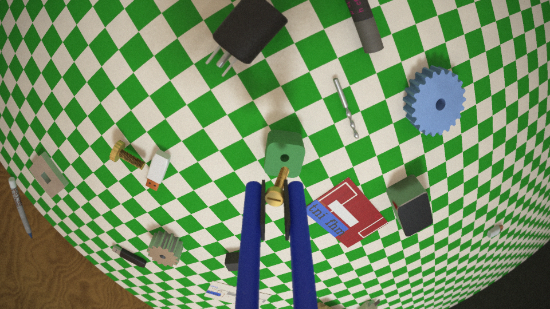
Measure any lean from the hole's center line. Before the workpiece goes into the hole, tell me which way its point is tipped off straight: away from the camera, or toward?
Away

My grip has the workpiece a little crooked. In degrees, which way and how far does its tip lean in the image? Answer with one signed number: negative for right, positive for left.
-13.8°

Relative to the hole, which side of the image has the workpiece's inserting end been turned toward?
Right
